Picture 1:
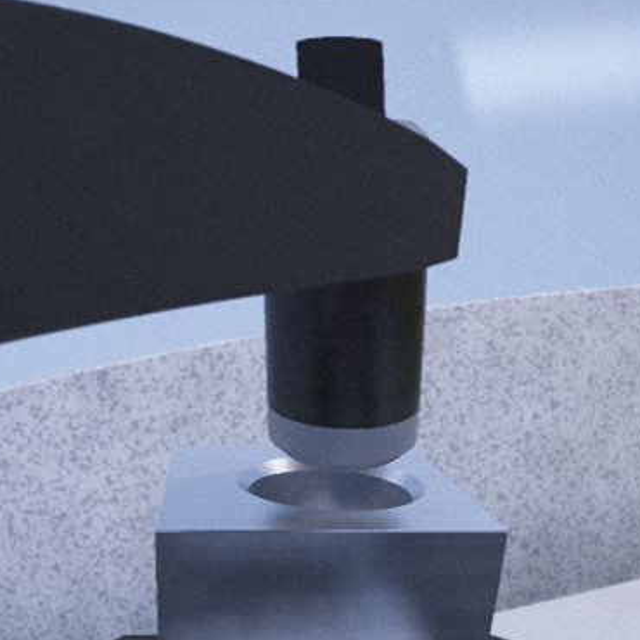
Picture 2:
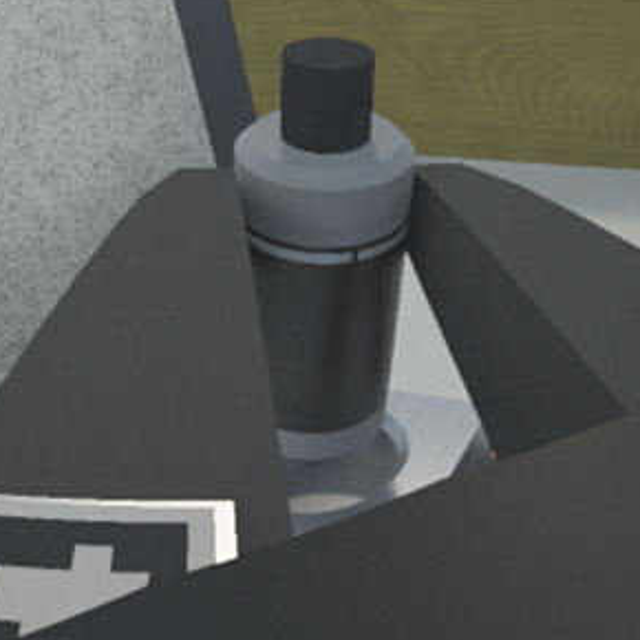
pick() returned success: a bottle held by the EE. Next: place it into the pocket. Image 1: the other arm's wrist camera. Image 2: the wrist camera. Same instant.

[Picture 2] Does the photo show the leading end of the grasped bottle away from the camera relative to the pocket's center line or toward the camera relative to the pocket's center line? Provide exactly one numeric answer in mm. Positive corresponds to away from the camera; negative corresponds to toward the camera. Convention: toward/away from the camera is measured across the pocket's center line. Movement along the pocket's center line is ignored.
+2

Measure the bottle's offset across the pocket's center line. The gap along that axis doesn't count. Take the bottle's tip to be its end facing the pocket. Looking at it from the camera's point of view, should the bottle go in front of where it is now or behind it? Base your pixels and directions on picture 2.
front

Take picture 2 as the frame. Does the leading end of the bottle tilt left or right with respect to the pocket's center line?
left

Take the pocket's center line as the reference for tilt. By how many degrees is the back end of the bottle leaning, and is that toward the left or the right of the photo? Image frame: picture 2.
8°, toward the right.

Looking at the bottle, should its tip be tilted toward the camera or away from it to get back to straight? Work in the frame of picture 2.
toward
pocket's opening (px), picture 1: (331, 480)
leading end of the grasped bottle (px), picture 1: (342, 442)
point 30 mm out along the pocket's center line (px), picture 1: (338, 300)
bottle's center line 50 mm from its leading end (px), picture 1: (342, 134)
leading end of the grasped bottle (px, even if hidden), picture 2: (309, 415)
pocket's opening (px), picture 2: (314, 451)
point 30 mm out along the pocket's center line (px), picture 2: (296, 298)
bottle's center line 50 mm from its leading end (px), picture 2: (324, 148)
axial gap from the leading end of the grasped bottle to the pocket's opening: 6 mm
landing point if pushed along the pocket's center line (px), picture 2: (312, 444)
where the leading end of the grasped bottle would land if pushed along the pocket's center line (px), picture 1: (340, 478)

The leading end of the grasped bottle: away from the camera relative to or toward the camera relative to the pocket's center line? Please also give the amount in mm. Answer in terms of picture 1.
away, 2 mm

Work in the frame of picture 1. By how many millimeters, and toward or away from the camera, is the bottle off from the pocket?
2 mm away from the camera.
